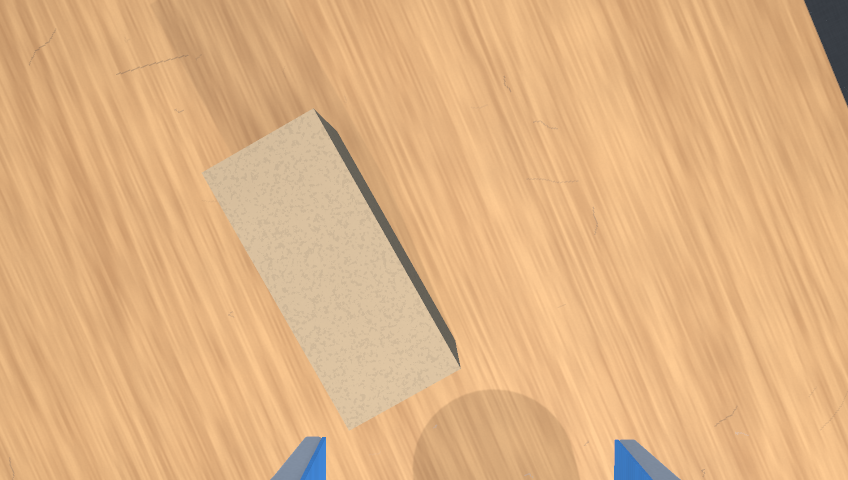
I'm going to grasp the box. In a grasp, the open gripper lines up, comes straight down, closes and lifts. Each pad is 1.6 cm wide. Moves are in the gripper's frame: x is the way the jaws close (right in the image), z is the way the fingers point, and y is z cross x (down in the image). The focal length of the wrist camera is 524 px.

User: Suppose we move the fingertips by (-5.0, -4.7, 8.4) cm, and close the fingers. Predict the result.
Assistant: It's held firmly, and lifts cleanly.
